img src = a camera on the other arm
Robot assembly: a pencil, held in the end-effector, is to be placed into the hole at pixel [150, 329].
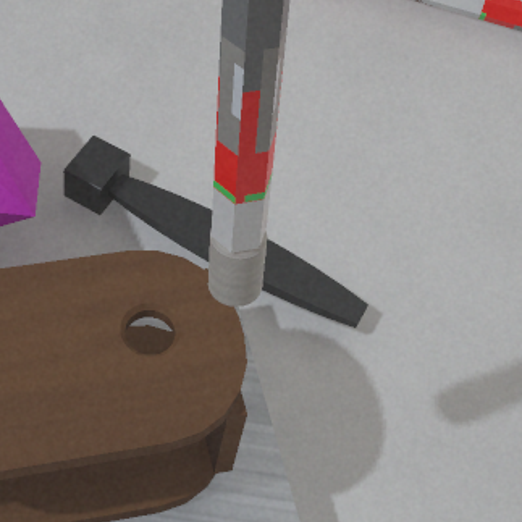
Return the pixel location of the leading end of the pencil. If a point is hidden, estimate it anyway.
(234, 288)
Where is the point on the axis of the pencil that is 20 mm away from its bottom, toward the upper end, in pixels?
(242, 190)
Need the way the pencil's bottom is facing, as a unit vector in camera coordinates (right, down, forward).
[0.02, 0.70, 0.71]
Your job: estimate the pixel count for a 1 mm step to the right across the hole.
6.7
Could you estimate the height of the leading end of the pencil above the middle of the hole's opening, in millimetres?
22
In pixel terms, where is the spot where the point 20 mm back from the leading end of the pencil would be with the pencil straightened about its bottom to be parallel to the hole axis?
(253, 201)
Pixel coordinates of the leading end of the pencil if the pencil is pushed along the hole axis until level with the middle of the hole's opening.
(218, 364)
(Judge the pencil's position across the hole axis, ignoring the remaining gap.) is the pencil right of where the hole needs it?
yes
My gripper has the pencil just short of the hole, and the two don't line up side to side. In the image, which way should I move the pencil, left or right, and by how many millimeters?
Left, 11 mm
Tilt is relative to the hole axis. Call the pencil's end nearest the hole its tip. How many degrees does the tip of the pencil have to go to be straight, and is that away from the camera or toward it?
3.8°, away from the camera
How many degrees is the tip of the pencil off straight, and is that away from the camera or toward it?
3.8°, toward the camera
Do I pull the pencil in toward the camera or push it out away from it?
Push it out away from the camera, 4 mm.
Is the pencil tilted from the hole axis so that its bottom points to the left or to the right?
Right
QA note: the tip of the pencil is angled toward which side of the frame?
Right
